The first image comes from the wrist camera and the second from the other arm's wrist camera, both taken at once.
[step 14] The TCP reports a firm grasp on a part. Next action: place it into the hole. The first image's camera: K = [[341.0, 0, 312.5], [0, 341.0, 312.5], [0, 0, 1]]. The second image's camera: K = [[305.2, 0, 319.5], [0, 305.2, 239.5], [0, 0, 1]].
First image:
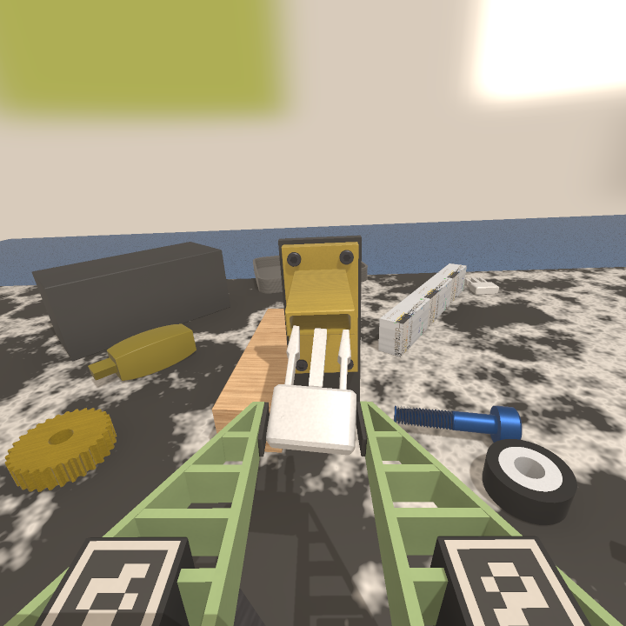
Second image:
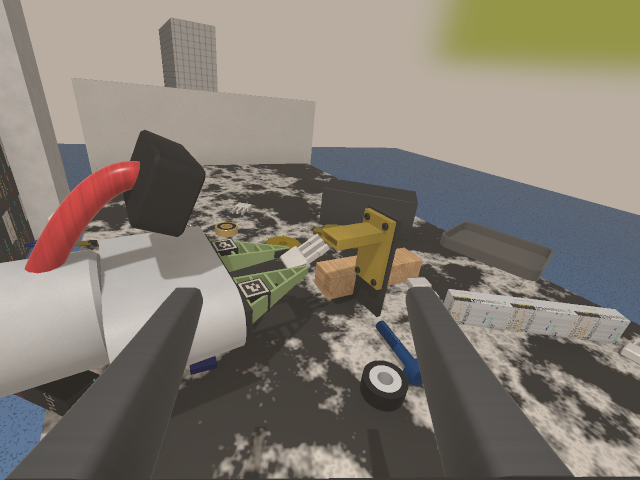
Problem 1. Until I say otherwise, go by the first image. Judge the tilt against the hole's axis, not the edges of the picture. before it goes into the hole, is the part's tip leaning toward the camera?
yes

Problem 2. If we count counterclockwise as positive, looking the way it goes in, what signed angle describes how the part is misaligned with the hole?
-3.5°

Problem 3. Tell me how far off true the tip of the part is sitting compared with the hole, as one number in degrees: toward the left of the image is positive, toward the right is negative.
-4.8°
